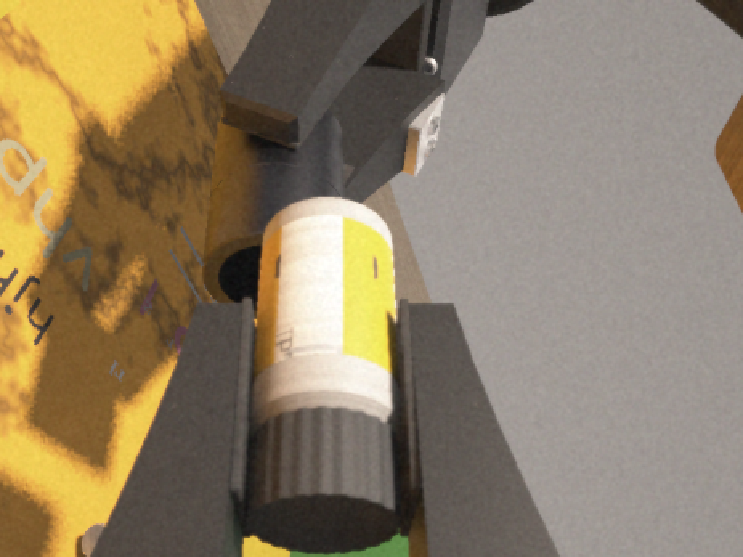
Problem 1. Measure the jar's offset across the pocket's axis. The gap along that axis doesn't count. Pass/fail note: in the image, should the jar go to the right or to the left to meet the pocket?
To the left
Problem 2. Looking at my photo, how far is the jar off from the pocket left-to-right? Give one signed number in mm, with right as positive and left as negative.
+9.4 mm
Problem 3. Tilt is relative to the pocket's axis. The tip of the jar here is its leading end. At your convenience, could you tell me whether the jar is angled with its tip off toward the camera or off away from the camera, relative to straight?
Away
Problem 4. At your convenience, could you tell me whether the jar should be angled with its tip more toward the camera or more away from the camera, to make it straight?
Toward
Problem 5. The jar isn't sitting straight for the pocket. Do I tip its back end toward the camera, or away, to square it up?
Away
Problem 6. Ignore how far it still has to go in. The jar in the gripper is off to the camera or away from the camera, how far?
To the camera, 25.5 mm.
